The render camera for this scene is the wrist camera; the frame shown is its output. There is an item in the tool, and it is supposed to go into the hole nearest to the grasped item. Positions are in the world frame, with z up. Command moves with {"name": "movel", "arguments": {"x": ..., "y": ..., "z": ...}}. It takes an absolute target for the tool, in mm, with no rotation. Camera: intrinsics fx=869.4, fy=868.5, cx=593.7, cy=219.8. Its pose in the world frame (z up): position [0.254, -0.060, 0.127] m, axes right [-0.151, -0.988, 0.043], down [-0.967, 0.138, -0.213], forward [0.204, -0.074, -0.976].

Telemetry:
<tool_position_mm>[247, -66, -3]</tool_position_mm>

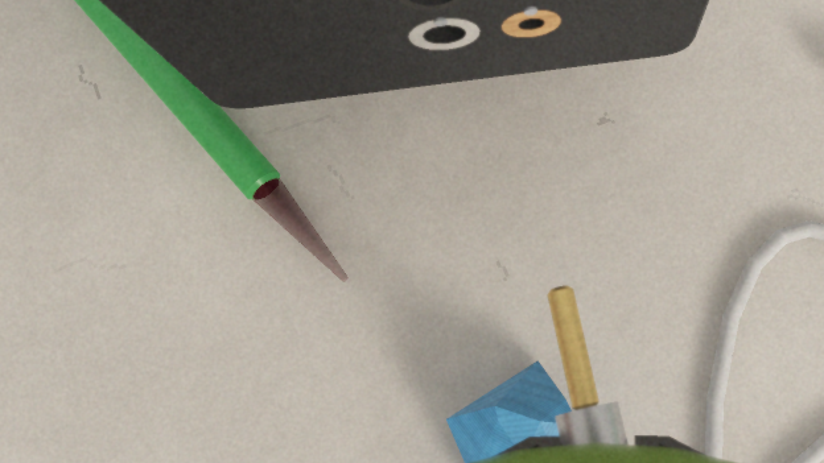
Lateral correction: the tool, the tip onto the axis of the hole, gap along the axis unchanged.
{"name": "movel", "arguments": {"x": 247, "y": -68, "z": -1}}
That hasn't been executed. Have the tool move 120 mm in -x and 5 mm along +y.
{"name": "movel", "arguments": {"x": 127, "y": -61, "z": -3}}
